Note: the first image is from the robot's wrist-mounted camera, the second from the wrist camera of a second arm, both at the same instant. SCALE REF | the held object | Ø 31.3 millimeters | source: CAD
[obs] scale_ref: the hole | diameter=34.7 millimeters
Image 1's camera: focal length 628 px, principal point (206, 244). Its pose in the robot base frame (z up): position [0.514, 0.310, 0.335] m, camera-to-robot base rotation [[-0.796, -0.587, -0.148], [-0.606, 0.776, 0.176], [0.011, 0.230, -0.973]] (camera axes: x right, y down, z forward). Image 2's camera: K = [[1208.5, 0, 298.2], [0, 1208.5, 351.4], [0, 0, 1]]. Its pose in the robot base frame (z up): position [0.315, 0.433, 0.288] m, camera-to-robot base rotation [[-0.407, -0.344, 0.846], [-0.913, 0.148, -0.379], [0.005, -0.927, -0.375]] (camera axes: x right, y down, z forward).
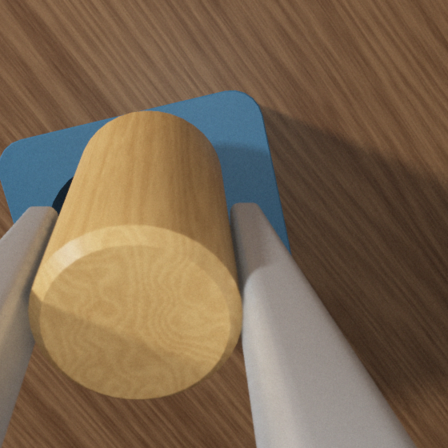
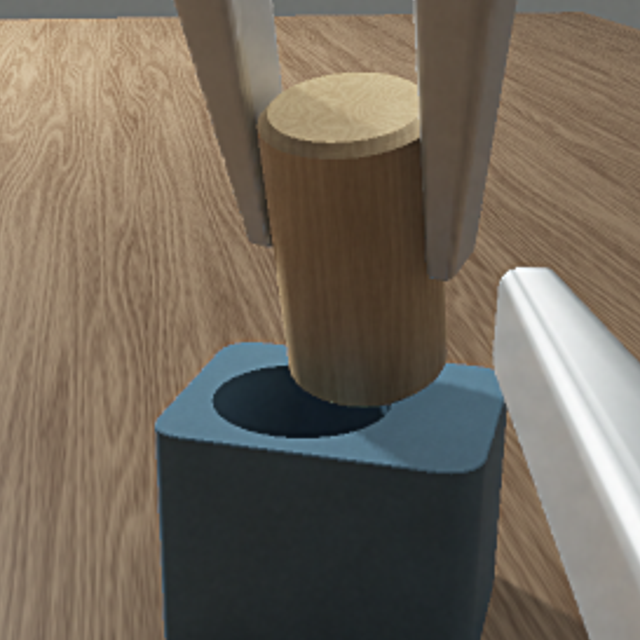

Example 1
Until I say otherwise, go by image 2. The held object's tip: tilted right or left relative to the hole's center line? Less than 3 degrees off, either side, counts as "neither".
Right
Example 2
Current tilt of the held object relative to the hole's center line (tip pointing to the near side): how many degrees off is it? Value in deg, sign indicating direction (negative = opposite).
-15
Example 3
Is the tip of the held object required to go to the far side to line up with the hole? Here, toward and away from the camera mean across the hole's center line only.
No
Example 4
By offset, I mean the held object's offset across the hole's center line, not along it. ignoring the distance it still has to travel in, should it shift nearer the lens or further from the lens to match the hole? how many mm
nearer the lens, 9 mm
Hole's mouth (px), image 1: (121, 234)
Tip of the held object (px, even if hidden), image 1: (151, 177)
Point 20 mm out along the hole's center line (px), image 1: (109, 255)
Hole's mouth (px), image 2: (301, 399)
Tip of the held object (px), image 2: (368, 363)
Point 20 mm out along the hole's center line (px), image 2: (302, 301)
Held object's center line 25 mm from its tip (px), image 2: (359, 257)
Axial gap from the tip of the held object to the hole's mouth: 4 mm
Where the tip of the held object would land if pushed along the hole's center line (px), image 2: (367, 381)
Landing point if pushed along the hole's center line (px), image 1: (152, 174)
